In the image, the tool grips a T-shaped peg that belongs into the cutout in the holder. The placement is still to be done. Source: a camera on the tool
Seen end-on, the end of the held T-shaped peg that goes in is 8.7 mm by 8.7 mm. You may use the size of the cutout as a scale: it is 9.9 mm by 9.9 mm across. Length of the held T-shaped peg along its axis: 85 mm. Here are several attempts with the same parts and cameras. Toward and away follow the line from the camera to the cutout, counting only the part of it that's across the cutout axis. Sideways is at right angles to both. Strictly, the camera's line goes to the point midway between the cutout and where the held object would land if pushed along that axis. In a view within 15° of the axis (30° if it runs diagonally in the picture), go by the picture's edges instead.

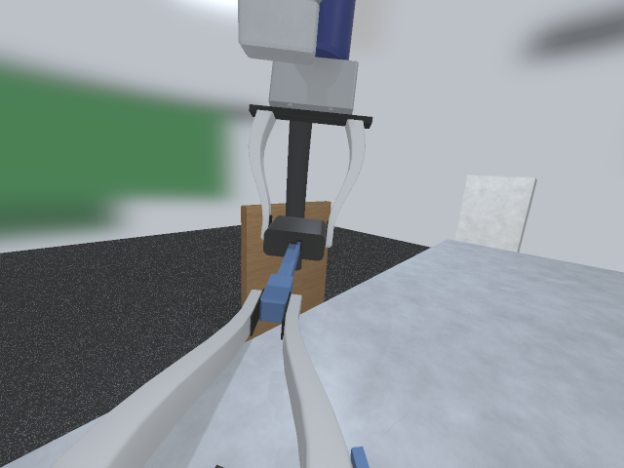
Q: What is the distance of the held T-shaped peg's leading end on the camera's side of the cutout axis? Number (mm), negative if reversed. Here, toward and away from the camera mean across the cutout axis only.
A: 0

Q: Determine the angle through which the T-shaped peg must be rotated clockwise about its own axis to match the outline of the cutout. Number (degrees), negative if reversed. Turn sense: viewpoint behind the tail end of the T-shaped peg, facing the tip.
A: 0

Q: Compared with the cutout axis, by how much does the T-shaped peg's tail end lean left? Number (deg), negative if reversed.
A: 0
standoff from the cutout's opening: 3 mm

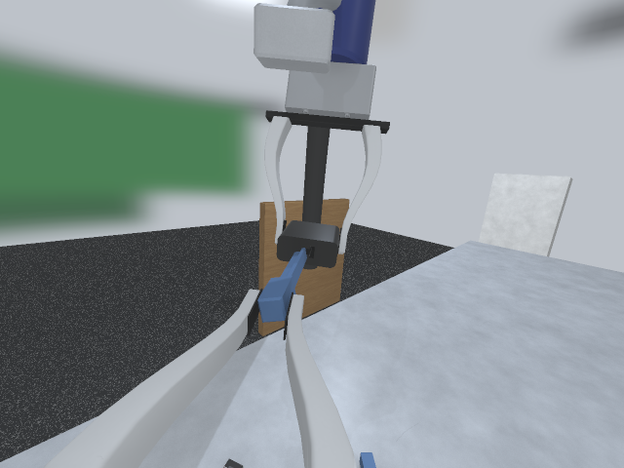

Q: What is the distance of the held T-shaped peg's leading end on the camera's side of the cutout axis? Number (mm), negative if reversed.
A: -2

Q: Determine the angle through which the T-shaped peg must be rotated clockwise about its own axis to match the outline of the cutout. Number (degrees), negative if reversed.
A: 16
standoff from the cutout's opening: 3 mm

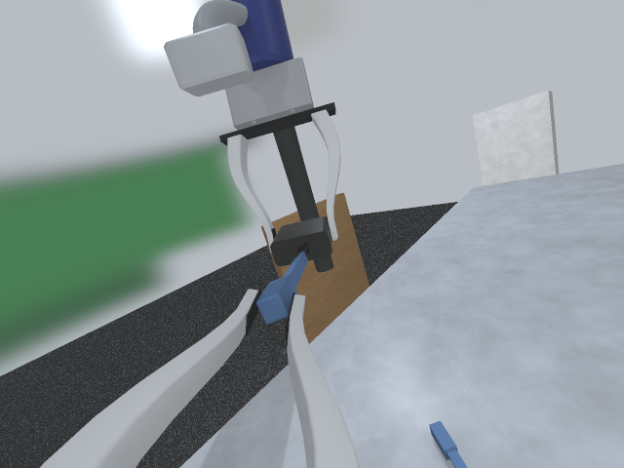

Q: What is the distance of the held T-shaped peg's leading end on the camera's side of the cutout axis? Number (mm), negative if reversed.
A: -4

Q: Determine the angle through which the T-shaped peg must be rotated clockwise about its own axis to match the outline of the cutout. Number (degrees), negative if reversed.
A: 10

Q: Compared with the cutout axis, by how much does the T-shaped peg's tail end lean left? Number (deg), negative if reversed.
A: 5
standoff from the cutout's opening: 7 mm

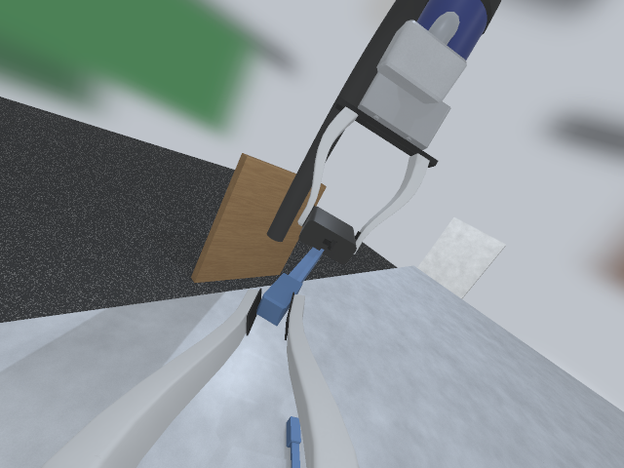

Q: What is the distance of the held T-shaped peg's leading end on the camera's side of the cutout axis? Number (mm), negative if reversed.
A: 2

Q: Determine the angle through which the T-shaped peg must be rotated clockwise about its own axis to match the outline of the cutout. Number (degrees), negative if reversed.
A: 6

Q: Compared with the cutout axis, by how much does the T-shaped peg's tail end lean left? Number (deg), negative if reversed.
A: 11
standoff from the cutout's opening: 23 mm

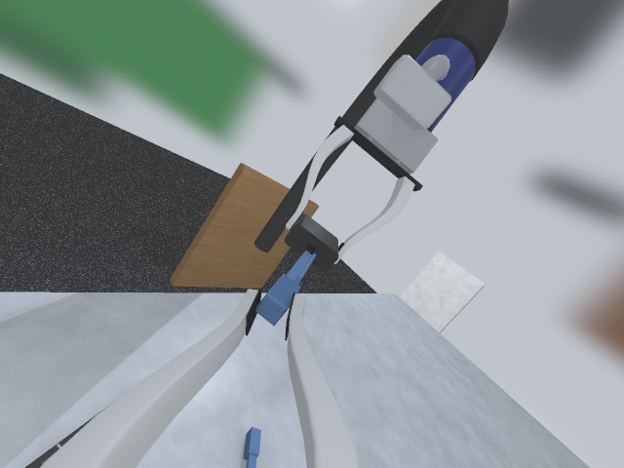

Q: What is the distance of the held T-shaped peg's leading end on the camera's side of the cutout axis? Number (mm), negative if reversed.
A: 4

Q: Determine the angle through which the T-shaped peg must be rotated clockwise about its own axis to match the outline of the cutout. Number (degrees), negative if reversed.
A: 2

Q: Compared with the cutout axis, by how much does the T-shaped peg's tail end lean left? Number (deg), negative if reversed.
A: 7
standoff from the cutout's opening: 26 mm

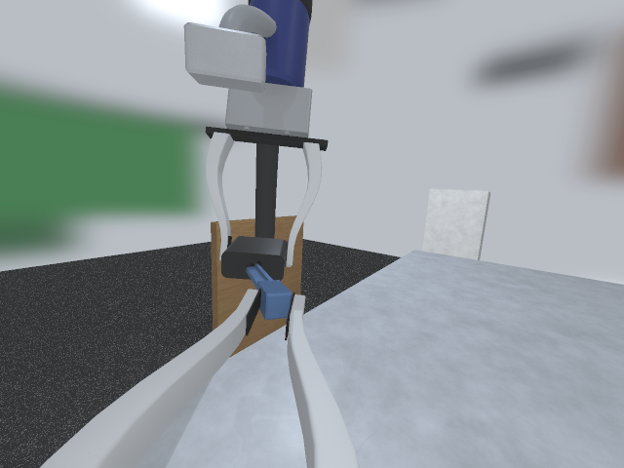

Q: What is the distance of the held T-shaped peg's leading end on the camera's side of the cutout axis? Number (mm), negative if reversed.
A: -1

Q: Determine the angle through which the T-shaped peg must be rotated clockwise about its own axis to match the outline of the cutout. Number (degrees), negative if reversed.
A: 0

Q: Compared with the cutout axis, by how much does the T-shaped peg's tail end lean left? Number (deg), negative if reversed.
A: -13
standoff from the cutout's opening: 3 mm

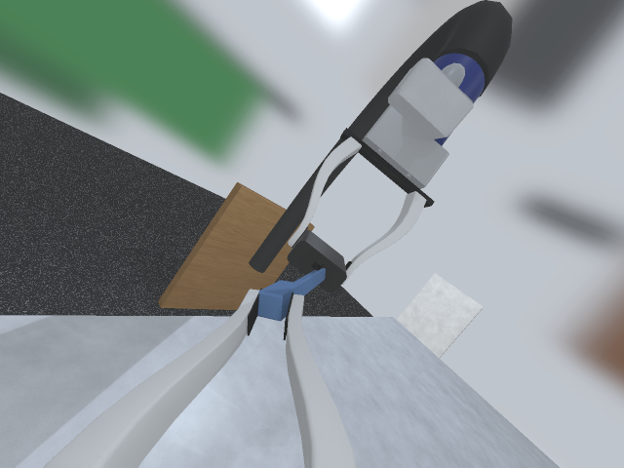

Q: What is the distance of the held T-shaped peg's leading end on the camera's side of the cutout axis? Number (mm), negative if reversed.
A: -2

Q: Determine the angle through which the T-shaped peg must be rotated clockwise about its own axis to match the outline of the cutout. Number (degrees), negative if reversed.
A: 35

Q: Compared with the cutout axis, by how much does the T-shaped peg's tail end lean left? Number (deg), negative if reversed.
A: 15
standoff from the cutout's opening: 5 mm

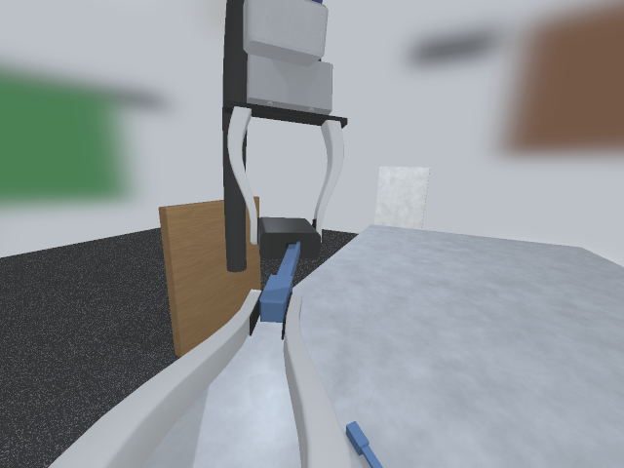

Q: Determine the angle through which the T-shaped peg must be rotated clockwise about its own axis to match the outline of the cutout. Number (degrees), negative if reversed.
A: 4

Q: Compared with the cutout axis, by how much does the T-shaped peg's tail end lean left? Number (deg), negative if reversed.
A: 16
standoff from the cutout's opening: 3 mm
